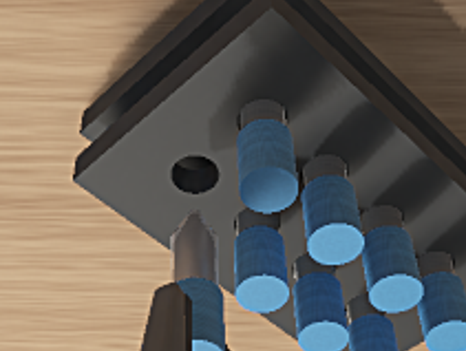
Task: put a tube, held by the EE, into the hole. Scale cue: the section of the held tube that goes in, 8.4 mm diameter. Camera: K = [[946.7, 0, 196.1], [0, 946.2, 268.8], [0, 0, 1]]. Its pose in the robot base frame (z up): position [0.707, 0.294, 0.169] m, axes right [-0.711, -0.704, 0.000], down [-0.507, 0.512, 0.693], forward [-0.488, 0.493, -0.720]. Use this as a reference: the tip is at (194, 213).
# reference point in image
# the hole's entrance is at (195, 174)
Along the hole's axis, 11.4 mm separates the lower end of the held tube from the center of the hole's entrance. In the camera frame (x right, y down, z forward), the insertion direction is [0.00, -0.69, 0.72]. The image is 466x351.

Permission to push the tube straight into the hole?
Yes. It's lined up and straight, so push it straight in.
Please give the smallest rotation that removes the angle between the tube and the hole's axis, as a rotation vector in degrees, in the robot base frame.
[0, 0, 0]
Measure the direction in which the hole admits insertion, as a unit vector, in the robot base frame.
[0.00, 0.00, -1.00]
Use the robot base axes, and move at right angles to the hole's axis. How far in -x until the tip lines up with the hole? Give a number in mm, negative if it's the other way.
0.0
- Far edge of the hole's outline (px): (195, 193)
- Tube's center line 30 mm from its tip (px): (194, 332)
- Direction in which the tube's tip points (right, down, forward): [0.00, -0.69, 0.72]
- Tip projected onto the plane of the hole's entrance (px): (194, 175)
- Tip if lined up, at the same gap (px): (195, 213)
